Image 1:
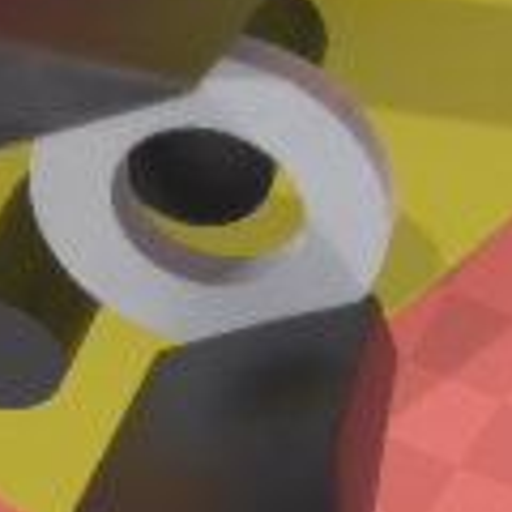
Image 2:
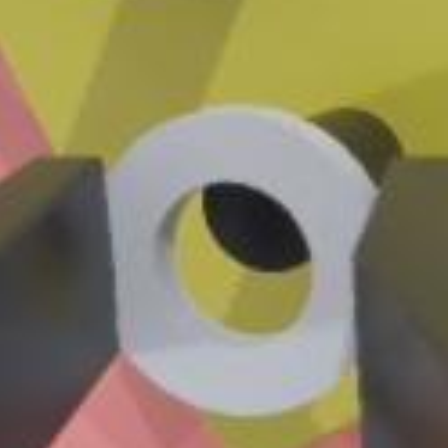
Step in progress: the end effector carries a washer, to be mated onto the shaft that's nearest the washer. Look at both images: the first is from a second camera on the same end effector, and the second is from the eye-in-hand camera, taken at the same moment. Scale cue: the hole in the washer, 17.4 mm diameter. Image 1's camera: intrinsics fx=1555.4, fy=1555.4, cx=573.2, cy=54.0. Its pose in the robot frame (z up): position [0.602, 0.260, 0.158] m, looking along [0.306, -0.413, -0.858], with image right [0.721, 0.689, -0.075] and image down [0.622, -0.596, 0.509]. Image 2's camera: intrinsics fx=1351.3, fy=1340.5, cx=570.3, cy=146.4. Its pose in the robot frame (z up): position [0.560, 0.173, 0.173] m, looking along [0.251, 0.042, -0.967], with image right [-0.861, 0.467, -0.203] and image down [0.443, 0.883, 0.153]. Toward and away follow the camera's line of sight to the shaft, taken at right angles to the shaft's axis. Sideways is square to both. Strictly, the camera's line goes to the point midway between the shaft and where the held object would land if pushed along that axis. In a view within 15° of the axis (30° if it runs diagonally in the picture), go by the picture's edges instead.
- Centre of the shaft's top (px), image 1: [194, 162]
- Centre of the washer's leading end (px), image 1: [221, 179]
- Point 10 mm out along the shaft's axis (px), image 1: [161, 226]
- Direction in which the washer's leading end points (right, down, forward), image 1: [0.07, -0.51, 0.86]
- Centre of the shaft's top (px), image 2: [267, 204]
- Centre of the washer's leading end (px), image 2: [251, 255]
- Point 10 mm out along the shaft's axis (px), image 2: [224, 224]
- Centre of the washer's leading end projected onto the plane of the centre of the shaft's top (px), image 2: [270, 245]
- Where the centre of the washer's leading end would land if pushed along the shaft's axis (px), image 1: [235, 150]

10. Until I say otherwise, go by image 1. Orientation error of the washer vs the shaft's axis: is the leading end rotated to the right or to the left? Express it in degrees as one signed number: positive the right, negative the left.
0

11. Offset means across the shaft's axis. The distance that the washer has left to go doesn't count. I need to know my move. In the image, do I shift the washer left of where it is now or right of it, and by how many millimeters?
Left of it, 3.0 mm

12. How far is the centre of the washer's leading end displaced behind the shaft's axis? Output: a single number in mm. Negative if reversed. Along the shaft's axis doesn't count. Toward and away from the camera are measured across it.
-3.3
